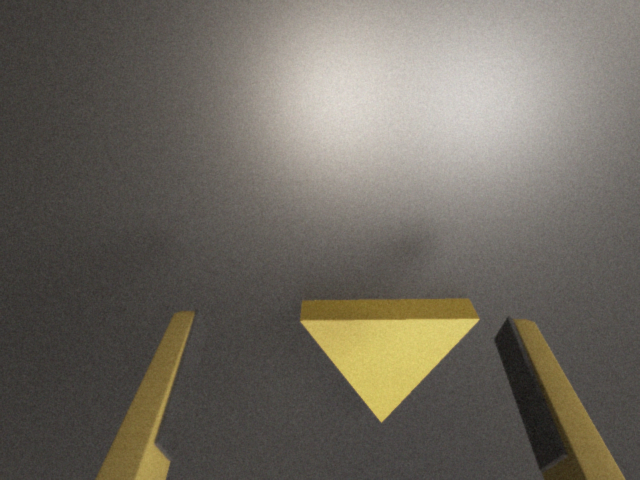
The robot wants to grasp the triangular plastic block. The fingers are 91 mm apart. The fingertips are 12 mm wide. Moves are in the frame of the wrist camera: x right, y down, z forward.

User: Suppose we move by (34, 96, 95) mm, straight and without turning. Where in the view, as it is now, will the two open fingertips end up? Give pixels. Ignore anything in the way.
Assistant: (316, 454) and (478, 459)

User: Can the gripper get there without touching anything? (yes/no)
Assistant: yes

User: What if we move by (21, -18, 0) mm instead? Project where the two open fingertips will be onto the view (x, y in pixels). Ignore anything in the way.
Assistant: (271, 263) and (567, 270)

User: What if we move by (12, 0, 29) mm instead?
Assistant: (258, 304) and (495, 310)

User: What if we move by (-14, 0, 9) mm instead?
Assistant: (172, 314) and (445, 321)
